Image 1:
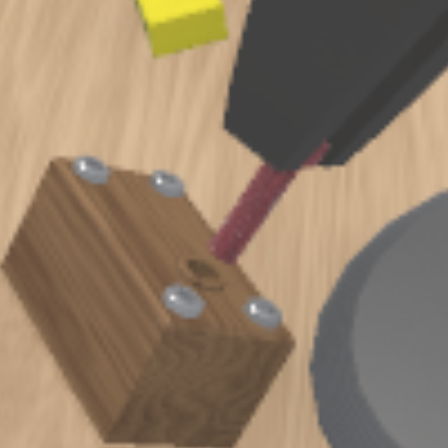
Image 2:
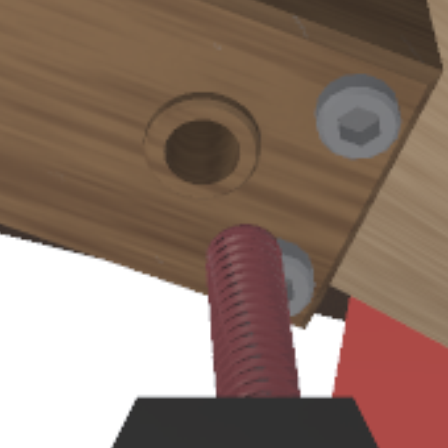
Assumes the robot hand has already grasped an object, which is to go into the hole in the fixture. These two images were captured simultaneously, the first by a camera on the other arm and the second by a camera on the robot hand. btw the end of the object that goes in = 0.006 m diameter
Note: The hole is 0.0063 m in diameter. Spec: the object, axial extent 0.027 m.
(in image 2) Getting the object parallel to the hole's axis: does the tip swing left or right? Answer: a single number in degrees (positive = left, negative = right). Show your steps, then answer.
Tip at (242, 253)
10 mm back along its center line: (254, 361)
If it were straight, that would be at (242, 360)
The difference has a component of 11.9 px right
At about 14.13 px/mm, that's 11.9 / 14.13 = 0.8 mm
Its tail end leans asin(0.8 / 10) = 5° that way, so its tip points left
=> -5

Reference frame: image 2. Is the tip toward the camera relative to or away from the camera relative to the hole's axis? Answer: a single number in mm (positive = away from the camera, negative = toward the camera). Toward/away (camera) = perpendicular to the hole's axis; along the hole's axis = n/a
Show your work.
Image 2: tip at (242, 253), hole at (202, 152)
Image 1: tip at (221, 253), hole at (203, 270)
Let g be the gap along the axis, d the offset away from image 2's camera, and s the offset to the right in image 2
s ≈ 3.5 mm
In image 2 it looks 7.1 mm out along the axis: 0.63 g + 0.78 d - 0.02 s = 7.1
In image 1 it looks 4.1 mm out along the axis: 0.91 g - 0.36 d - 0.19 s = 4.1
Solving: g = 6.7 mm, d = 3.8 mm
=> 3.8
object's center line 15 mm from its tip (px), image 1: (267, 186)
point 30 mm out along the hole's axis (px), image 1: (285, 128)
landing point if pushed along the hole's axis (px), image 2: (243, 192)
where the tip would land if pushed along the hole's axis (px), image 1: (204, 284)

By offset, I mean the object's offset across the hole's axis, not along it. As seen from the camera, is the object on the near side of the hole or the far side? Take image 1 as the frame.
near

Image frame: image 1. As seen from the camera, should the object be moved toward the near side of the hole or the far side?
far
